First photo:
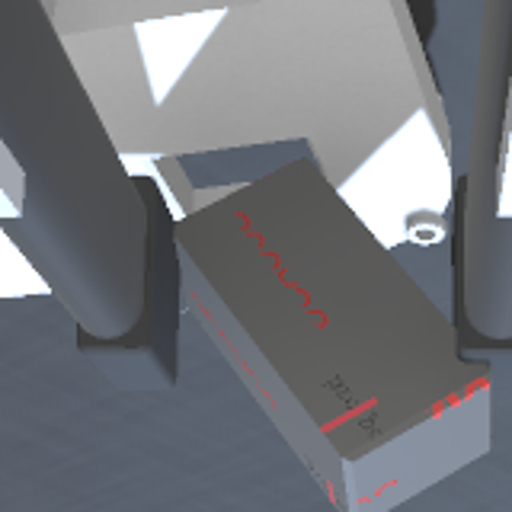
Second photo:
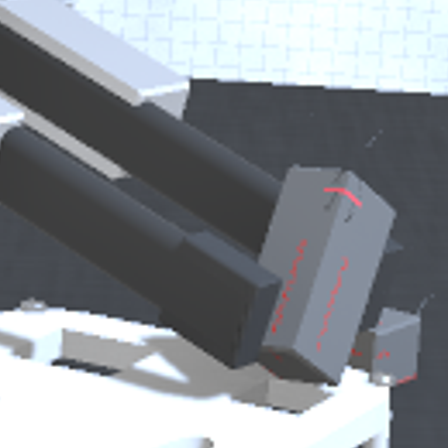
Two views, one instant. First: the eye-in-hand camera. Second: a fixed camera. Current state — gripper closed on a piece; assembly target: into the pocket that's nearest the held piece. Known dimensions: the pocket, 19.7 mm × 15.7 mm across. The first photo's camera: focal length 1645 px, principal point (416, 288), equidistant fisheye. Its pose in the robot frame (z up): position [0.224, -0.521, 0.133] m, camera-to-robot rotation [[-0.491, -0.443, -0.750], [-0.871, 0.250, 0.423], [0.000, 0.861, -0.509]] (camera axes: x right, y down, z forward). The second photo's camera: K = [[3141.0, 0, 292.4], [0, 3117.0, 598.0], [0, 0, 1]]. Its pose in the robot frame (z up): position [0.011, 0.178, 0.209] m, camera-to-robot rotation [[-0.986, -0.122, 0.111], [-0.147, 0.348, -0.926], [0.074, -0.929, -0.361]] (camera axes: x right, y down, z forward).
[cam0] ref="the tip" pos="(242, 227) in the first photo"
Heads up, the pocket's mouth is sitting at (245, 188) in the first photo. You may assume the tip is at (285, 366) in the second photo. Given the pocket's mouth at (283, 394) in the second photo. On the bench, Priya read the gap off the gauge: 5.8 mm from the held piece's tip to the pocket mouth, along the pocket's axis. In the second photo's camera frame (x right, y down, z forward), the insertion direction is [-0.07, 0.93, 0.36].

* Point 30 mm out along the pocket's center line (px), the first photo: (231, 406)
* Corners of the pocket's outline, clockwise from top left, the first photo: (149, 163), (304, 141), (338, 212), (191, 230)
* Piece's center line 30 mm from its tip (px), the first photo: (375, 395)
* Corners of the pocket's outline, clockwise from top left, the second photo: (226, 398), (269, 375), (338, 389), (297, 413)
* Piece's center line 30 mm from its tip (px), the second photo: (329, 230)
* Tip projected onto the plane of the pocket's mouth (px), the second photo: (282, 394)
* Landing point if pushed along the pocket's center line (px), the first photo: (244, 188)

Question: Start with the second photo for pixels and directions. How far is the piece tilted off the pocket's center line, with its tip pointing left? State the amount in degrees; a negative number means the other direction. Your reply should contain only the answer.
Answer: 13.2

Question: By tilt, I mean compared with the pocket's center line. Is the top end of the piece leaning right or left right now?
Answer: Right

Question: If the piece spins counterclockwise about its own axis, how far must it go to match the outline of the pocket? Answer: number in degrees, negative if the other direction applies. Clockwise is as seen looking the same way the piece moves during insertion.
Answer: 12.5

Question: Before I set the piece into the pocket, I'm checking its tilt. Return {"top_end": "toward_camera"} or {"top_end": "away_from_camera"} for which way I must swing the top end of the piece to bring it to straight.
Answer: {"top_end": "toward_camera"}
